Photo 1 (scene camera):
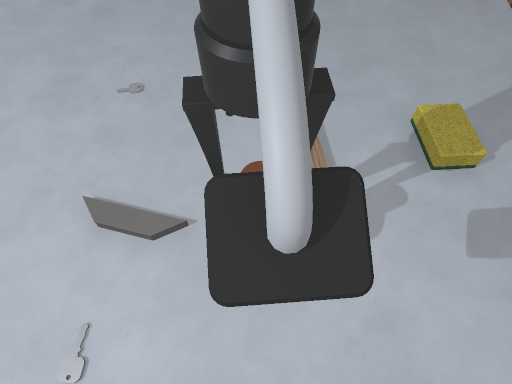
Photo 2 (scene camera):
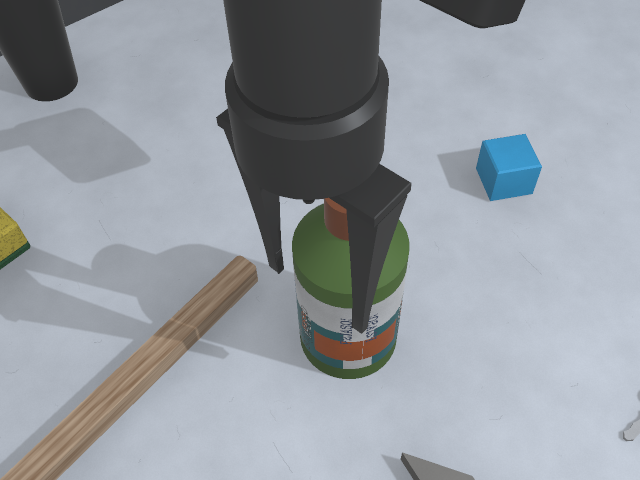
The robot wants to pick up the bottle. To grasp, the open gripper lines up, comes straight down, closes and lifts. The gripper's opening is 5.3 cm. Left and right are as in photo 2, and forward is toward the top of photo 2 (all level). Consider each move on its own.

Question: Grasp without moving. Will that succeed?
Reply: No.

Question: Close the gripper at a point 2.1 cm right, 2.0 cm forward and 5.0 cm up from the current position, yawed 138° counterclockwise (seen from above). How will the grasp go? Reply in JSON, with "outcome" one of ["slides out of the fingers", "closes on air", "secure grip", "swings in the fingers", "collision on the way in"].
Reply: {"outcome": "secure grip"}

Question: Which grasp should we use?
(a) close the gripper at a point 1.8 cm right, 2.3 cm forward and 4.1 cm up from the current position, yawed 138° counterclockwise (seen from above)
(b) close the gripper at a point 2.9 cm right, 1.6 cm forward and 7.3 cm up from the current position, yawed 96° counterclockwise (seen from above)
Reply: (a)

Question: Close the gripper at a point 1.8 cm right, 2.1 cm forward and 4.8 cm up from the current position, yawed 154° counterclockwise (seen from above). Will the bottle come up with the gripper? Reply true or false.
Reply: true

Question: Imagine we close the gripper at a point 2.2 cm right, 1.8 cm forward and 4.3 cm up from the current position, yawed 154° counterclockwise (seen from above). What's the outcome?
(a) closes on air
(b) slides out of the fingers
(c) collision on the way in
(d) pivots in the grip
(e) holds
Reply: e

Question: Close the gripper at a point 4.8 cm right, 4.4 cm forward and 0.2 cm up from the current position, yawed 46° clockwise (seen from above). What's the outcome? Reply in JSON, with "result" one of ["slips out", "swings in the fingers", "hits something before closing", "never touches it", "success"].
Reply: {"result": "hits something before closing"}

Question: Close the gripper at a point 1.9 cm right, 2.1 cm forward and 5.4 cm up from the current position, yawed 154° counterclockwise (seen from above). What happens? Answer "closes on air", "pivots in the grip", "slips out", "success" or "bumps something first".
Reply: success

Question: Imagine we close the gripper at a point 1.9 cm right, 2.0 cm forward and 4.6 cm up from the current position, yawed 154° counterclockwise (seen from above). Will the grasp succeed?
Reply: Yes.

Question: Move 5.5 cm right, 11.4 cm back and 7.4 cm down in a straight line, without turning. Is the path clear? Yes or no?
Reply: Yes
